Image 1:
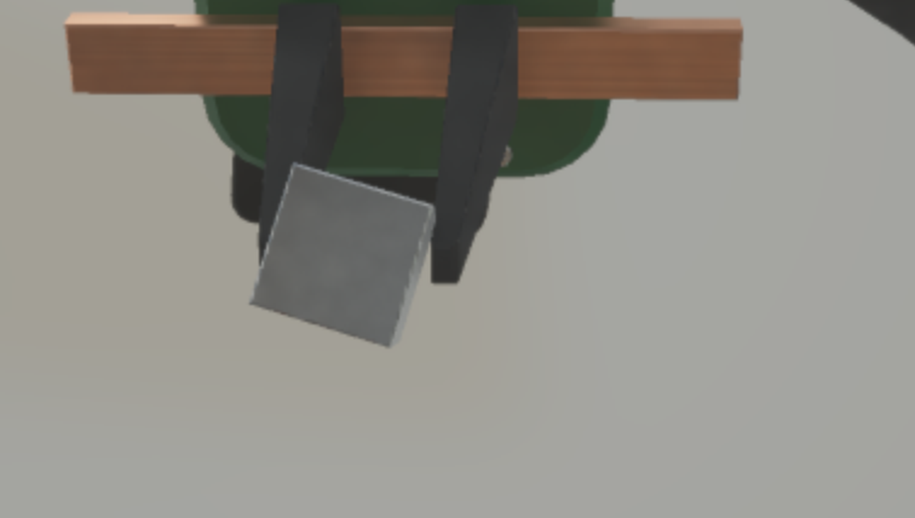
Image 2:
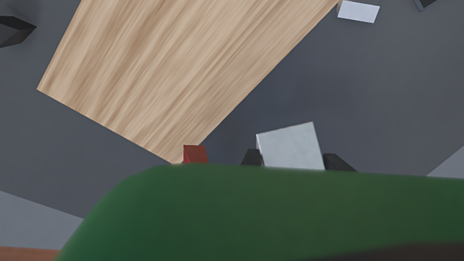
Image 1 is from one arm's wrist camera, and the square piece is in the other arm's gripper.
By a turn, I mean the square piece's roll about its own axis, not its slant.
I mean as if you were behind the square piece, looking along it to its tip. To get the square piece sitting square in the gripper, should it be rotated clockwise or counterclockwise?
clockwise
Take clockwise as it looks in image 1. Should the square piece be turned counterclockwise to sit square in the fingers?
yes
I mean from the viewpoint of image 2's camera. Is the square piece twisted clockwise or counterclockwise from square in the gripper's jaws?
counterclockwise
